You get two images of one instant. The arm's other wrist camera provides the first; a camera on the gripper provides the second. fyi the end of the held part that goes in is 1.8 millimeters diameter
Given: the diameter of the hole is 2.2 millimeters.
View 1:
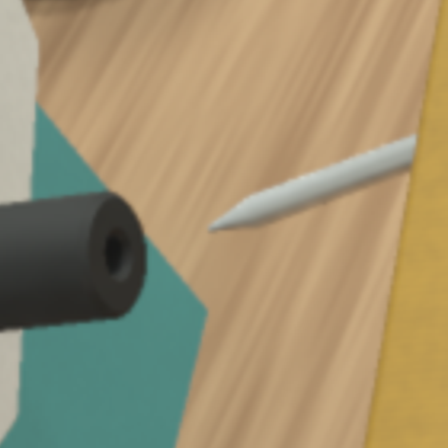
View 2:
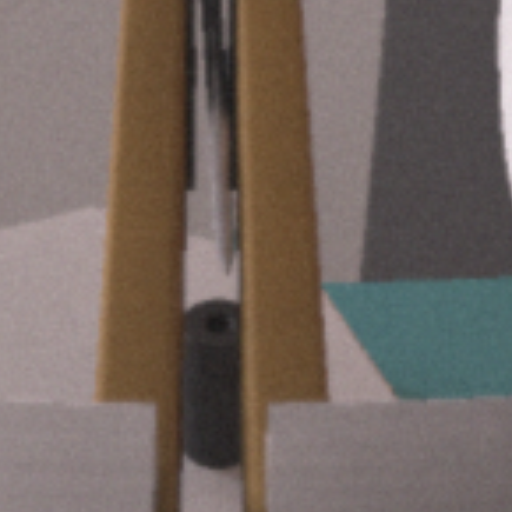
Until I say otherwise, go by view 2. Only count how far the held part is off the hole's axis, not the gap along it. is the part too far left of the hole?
no
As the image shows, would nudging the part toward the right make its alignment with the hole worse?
Yes
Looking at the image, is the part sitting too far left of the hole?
No
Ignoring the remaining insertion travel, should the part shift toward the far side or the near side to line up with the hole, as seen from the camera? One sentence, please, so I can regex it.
It should shift toward the near side.
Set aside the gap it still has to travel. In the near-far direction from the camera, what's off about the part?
It's too far from the camera.
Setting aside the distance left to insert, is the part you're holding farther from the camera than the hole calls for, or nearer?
Farther
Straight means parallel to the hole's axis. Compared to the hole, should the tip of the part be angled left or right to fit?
Left.
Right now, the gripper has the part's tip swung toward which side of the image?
Right
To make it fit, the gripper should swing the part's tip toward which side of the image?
Left
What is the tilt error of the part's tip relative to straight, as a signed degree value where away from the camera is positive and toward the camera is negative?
-14°
